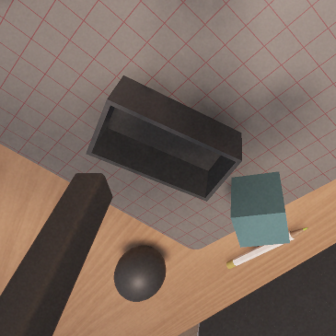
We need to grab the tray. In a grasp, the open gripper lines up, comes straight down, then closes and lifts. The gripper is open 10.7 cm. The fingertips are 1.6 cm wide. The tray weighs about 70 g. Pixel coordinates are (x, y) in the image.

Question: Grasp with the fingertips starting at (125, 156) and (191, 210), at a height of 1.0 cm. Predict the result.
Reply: The fingers miss it, and close on air.
